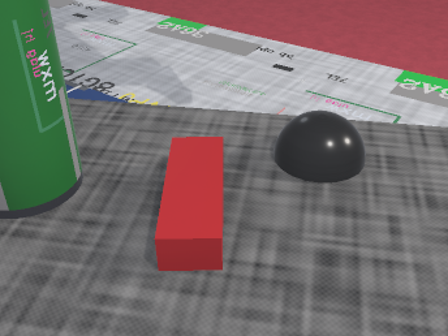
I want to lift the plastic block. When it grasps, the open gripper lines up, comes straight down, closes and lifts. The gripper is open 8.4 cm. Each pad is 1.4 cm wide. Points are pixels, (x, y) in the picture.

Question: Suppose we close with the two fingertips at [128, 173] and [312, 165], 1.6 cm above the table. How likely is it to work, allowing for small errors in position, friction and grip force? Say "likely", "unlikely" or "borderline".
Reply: borderline
